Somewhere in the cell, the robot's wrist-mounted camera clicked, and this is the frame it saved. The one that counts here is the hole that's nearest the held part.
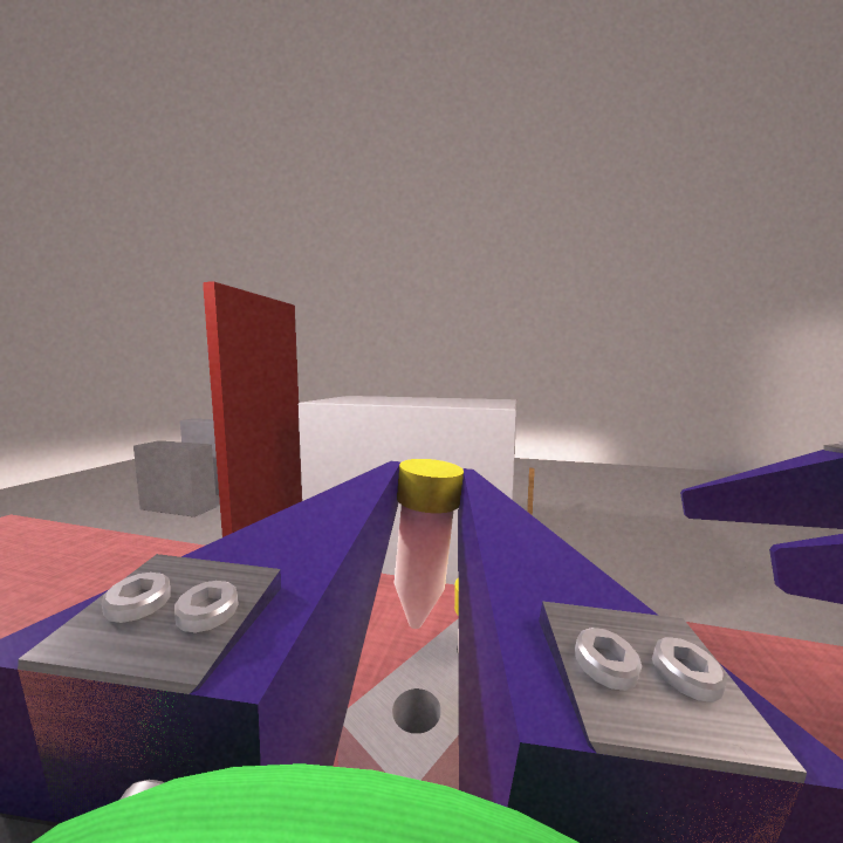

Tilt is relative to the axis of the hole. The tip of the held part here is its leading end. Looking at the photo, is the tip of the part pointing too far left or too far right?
It's pointing too far left.

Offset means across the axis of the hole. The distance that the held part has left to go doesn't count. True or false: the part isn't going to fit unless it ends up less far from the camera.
False

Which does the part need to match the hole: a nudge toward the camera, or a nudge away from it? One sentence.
It needs a nudge away from the camera.

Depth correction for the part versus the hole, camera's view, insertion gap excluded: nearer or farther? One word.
farther
